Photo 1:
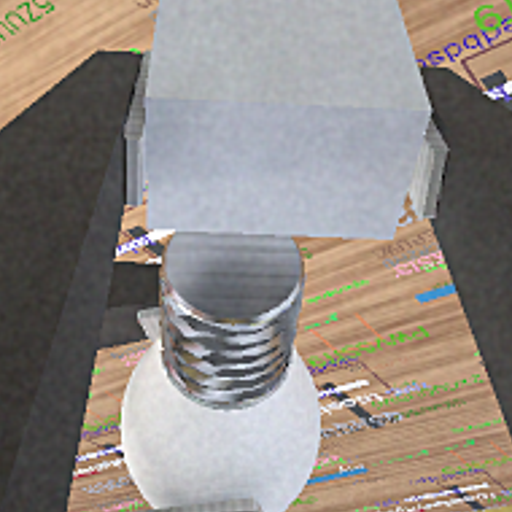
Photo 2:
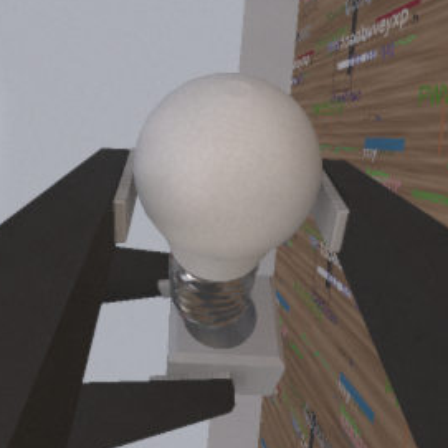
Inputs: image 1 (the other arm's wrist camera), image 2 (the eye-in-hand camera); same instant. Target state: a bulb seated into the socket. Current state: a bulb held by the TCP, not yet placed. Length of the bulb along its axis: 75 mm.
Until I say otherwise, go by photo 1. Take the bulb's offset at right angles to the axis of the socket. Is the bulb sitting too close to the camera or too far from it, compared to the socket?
Too close
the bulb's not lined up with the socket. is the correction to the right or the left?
to the right
